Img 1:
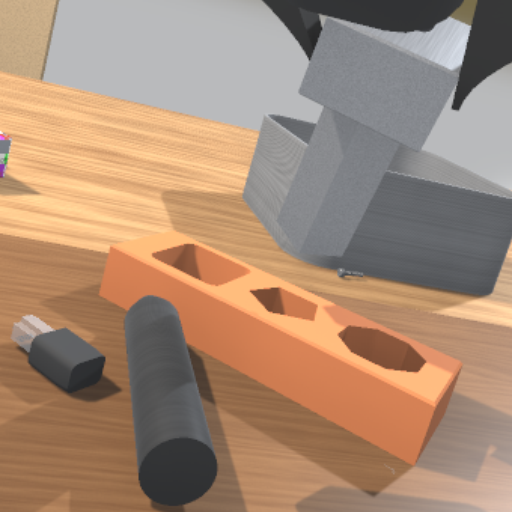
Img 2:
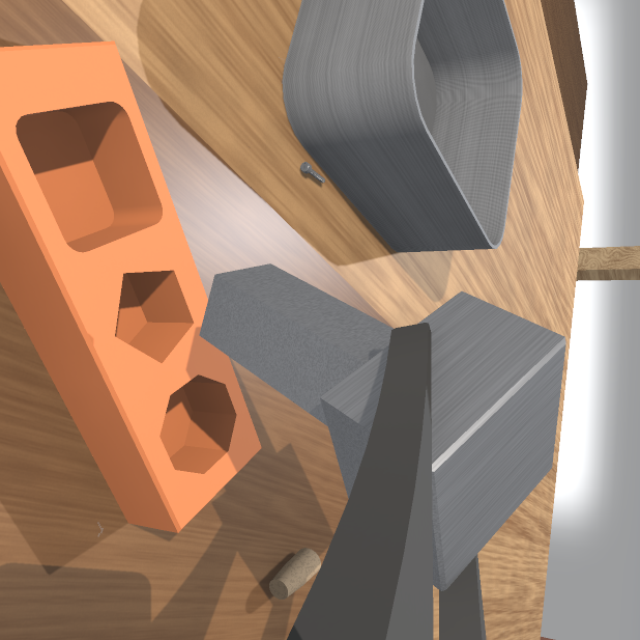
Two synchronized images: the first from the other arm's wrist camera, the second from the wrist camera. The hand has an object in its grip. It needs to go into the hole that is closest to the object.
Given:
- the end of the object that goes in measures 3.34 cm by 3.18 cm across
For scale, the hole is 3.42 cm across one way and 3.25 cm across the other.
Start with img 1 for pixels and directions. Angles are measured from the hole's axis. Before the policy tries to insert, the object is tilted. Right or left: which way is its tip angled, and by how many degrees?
Left, 6 degrees

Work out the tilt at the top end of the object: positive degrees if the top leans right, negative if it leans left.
+6°

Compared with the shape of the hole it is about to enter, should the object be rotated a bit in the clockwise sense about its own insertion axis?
Yes

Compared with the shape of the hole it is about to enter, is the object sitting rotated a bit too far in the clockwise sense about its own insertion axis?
No

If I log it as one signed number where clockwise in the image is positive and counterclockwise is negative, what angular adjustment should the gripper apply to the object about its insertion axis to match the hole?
10°

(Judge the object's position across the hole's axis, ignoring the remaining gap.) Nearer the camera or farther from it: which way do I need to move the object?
Nearer the camera.

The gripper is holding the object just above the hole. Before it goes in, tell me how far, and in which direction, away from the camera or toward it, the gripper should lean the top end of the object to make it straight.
24 degrees, away from the camera

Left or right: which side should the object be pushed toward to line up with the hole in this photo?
left

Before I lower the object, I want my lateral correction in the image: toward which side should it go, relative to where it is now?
The left.

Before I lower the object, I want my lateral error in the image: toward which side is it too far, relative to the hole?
The right.
